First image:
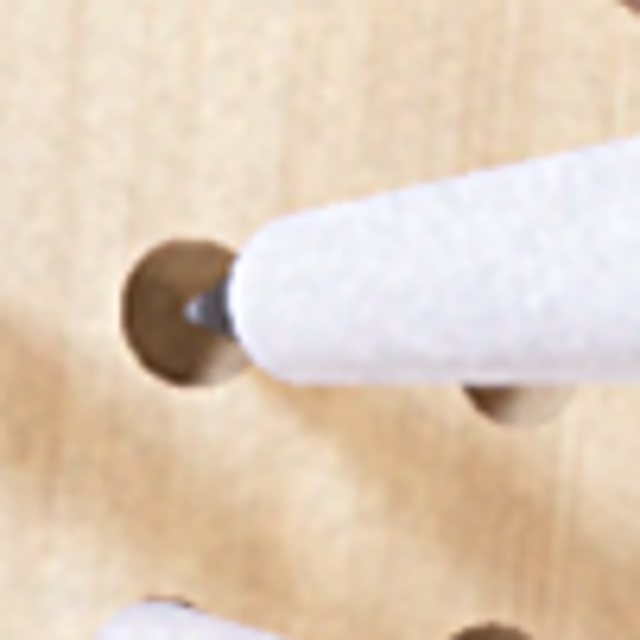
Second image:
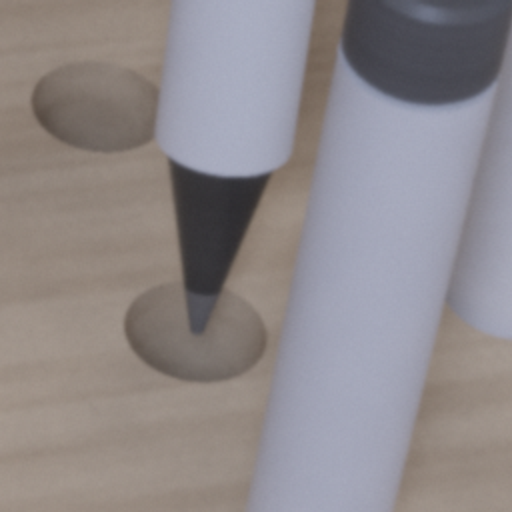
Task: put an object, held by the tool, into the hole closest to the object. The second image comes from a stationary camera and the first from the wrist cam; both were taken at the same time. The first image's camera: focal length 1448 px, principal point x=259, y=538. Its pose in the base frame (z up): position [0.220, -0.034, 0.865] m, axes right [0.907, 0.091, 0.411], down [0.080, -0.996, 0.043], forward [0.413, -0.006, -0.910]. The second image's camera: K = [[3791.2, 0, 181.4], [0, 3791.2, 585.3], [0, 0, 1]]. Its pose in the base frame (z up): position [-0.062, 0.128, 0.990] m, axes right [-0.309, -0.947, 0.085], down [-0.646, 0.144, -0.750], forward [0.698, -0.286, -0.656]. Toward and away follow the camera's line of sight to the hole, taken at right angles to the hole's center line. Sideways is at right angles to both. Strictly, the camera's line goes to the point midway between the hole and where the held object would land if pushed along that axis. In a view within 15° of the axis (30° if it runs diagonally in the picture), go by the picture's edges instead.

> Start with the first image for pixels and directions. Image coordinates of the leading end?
x=192, y=313
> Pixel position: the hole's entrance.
x=194, y=313
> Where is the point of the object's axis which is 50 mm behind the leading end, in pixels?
x=437, y=285
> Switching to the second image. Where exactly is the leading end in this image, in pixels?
x=196, y=331
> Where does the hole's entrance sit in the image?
x=195, y=331
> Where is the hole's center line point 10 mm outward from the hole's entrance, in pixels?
x=206, y=271
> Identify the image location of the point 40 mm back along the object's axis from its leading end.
x=237, y=43
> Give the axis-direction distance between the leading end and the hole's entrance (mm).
0 mm
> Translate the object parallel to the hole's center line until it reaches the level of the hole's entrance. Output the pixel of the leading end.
x=196, y=332
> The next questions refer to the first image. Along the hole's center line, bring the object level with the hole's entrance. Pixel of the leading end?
x=191, y=313
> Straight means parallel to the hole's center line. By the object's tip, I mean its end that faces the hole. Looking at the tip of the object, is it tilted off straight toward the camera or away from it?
Toward
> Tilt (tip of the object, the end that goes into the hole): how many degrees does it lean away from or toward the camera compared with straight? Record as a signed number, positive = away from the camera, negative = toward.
-7°
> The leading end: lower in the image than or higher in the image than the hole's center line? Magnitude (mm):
0 mm
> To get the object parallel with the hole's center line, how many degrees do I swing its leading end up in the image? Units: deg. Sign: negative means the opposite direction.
-7
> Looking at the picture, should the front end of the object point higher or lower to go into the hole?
lower
